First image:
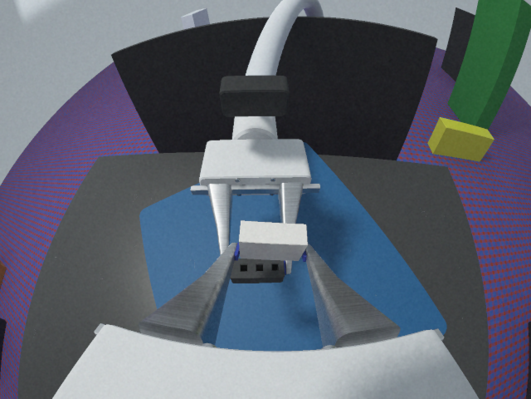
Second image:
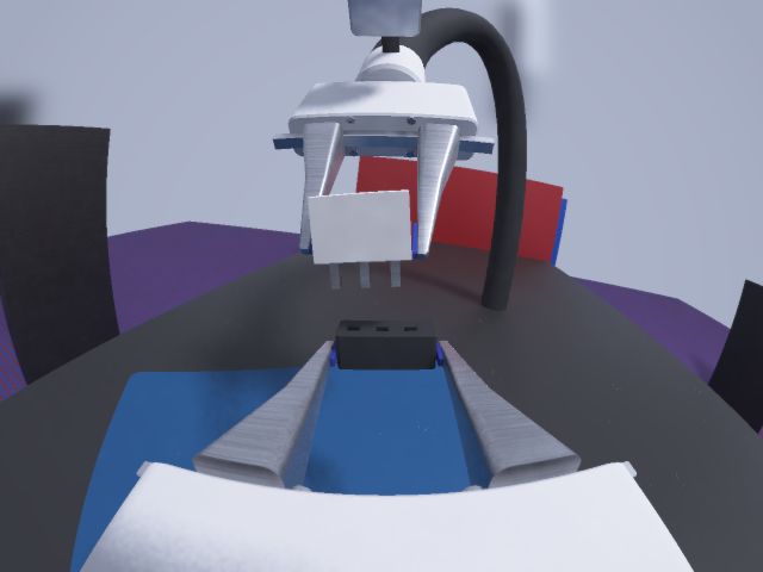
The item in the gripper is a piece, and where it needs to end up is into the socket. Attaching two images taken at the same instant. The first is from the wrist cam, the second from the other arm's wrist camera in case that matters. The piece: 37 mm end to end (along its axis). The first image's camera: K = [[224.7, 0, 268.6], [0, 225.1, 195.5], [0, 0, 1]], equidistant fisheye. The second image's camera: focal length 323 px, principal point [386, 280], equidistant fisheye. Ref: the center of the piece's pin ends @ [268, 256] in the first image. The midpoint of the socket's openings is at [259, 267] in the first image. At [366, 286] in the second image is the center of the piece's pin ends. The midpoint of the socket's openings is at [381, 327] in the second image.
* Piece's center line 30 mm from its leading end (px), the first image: [272, 238]
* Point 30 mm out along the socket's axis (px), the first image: [259, 253]
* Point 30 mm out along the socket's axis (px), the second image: [381, 258]
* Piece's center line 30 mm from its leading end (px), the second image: [360, 210]
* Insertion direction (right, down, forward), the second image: [0.00, 0.96, 0.28]
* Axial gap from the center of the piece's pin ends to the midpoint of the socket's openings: 19 mm
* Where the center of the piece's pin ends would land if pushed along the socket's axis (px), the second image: [367, 329]
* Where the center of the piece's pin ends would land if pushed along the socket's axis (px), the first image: [267, 265]
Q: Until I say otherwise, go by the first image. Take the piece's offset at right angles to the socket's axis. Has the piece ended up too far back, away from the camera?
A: Yes
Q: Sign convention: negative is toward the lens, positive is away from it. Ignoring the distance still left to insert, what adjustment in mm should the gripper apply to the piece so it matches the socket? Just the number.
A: -2
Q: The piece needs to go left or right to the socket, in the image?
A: Left
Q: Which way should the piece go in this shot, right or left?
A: It should go left.
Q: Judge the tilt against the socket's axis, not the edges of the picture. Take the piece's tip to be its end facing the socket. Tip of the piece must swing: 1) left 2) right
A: 2
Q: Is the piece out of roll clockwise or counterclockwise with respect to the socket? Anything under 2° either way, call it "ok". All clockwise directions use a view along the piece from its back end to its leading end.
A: Clockwise
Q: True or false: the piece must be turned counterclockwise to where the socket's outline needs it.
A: True
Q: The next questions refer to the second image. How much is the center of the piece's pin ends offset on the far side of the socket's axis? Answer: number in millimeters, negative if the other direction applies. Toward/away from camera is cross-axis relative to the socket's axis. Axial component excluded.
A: -1
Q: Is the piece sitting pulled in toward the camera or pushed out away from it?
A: Pulled in toward the camera, 1 mm.
